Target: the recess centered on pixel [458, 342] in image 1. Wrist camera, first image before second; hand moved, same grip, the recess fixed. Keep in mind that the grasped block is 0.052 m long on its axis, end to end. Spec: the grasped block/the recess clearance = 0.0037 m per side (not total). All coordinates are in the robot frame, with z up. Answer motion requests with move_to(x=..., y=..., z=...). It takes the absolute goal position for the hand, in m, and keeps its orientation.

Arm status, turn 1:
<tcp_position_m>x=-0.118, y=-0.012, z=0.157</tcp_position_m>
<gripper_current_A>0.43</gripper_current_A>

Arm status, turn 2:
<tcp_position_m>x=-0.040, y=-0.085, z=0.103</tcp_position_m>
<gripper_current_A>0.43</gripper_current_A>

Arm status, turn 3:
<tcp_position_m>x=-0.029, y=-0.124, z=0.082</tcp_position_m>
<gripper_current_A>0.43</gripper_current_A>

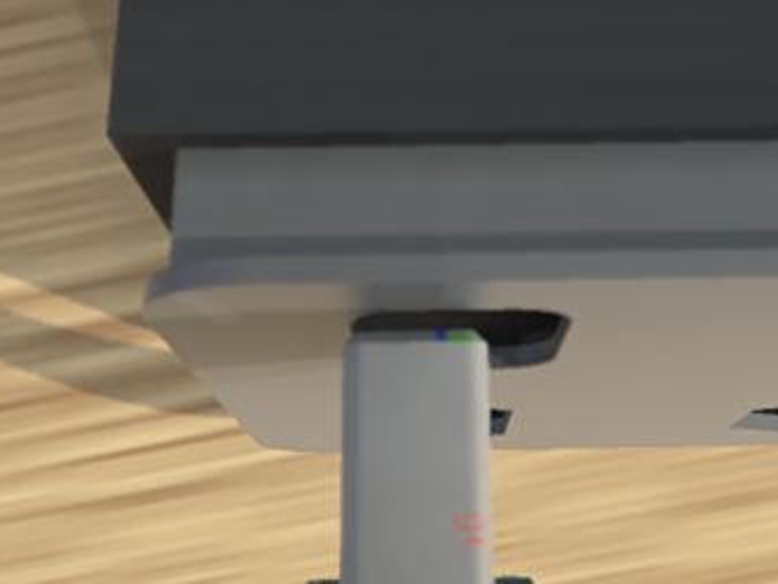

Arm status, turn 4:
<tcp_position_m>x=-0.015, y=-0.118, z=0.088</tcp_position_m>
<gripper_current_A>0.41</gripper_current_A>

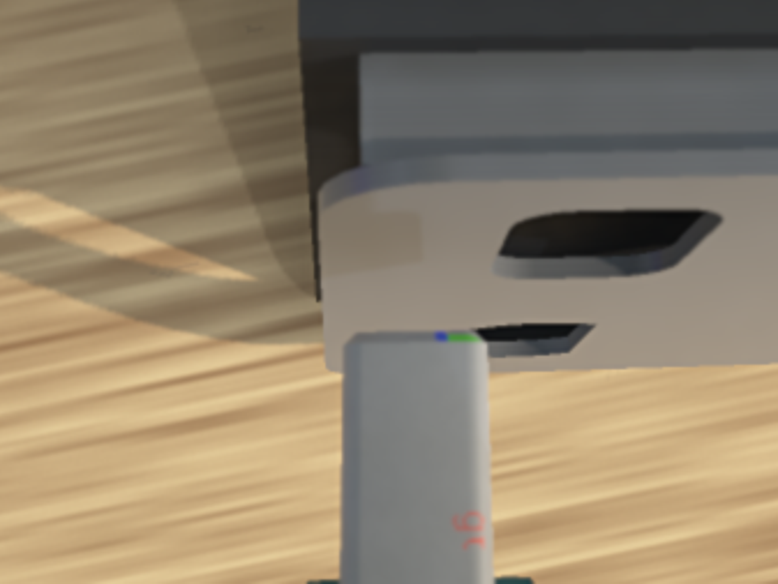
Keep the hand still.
move_to(x=-0.015, y=-0.118, z=0.088)

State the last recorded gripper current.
0.41 A
